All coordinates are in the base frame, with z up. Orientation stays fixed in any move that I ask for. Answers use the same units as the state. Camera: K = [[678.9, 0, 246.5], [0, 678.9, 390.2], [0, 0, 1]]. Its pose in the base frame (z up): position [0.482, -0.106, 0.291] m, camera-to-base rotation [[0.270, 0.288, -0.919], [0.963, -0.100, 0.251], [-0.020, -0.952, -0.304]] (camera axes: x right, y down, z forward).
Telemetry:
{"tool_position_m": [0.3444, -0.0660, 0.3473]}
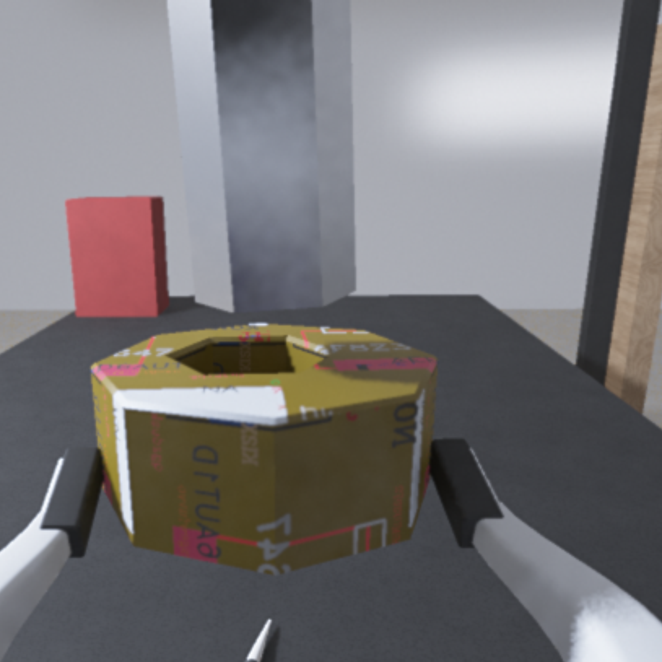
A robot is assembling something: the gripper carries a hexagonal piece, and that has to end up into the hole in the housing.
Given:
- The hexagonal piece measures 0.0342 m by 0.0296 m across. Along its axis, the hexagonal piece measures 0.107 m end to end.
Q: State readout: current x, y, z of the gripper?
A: [0.3444, -0.0660, 0.3473]
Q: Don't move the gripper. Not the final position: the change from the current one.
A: [0.0000, 0.0000, 0.0000]
